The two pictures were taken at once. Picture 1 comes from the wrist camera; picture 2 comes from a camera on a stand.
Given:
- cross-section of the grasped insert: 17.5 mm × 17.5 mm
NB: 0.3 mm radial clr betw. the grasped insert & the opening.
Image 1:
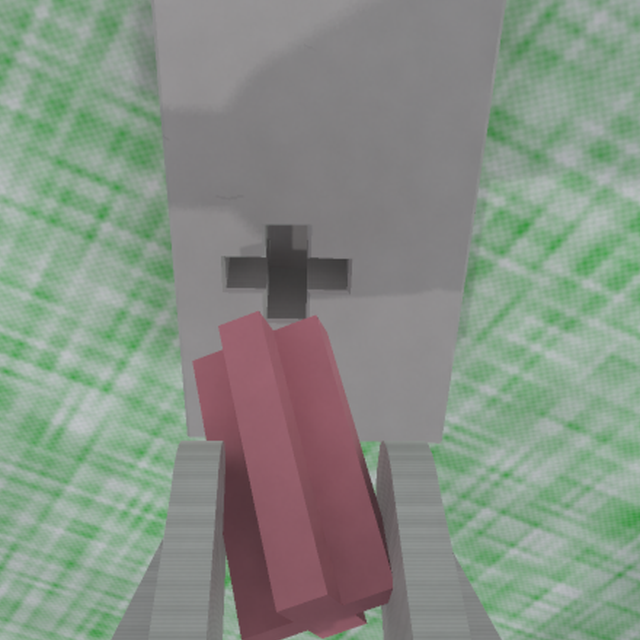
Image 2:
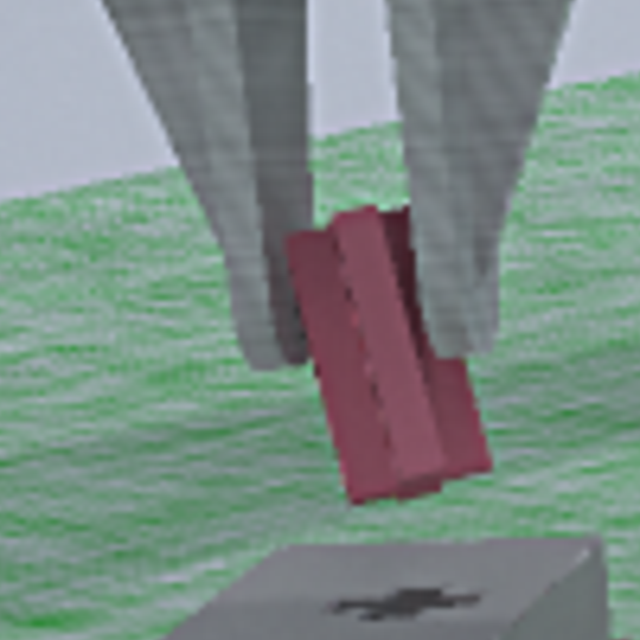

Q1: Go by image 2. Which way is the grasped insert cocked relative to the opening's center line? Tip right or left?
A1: Right
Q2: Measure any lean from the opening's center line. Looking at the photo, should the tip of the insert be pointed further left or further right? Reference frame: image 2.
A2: It should be pointed further left.
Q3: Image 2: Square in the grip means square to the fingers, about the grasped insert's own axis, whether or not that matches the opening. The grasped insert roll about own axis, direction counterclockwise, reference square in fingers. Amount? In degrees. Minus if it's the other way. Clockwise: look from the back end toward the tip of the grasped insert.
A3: 18.0
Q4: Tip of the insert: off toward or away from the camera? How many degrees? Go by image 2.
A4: Toward, 19.2°
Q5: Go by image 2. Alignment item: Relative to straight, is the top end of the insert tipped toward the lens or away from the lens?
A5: The top end is tipped 19.2° away from the lens.
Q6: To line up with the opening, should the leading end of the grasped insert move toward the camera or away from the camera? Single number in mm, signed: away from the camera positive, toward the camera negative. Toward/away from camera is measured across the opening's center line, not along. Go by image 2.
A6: 0.7
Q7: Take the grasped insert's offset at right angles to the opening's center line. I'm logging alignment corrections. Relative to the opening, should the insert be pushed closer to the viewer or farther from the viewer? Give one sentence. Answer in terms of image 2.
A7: It should be pushed farther from the viewer.
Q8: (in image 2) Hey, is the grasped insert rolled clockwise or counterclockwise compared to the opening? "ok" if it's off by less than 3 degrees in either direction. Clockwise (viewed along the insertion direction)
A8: Counterclockwise
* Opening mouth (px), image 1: (286, 275)
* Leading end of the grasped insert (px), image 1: (260, 346)
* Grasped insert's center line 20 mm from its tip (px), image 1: (295, 496)
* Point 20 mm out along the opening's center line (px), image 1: (282, 380)
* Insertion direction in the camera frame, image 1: [0.03, -0.52, 0.85]
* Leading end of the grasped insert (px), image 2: (421, 485)
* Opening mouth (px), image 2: (405, 601)
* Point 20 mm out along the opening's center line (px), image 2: (392, 439)
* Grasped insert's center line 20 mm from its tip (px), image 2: (379, 327)
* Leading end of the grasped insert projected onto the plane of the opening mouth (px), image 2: (430, 600)
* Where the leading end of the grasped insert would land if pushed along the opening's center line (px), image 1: (265, 275)
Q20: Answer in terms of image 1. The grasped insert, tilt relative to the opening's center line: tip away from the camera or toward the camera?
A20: Toward
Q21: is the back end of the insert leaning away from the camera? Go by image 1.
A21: yes
